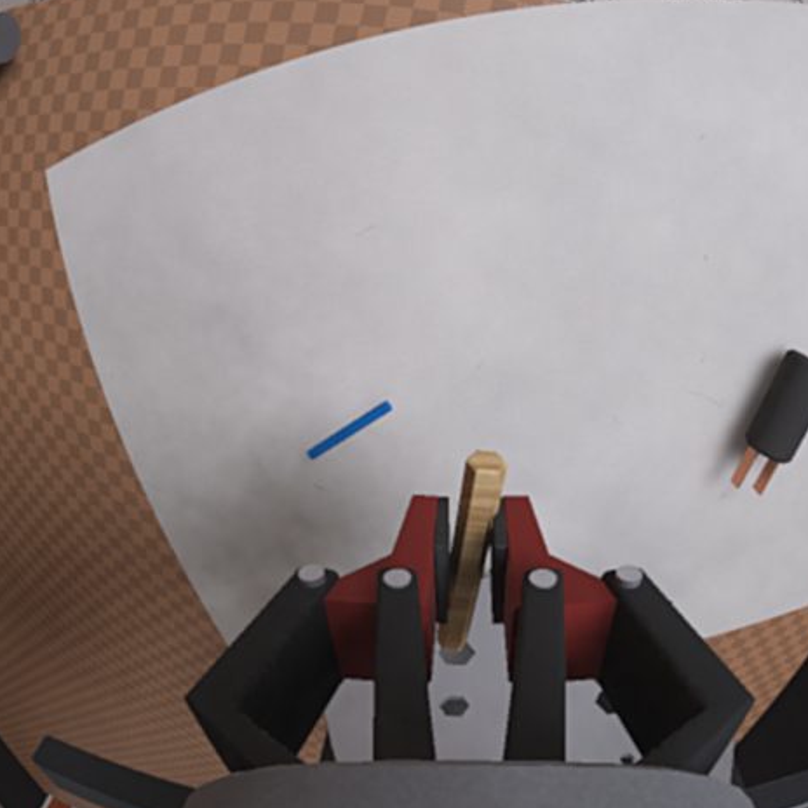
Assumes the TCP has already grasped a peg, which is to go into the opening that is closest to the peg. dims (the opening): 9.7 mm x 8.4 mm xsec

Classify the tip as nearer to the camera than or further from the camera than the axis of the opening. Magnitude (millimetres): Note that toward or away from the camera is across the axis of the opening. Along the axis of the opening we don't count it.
Nearer, 3.7 mm
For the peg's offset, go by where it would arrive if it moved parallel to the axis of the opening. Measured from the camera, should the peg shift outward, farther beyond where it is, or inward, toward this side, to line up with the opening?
Outward
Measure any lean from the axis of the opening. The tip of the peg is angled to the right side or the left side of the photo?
It is angled to the left side.
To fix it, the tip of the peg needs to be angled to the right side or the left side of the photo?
It needs to be angled to the right side.
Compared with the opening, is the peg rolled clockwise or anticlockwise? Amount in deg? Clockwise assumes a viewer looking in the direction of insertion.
Anticlockwise, 1°
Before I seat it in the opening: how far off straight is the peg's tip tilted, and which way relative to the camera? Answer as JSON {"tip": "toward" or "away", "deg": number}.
{"tip": "away", "deg": 8}
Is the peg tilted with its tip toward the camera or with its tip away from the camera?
It's tilted 8° with its tip away from the camera.
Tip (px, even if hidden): (451, 641)
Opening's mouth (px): (454, 705)
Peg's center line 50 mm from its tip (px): (477, 510)
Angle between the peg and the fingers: 82°
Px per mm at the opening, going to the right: 3.1
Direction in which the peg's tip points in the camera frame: [-0.13, 0.88, 0.45]
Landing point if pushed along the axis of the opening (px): (453, 714)
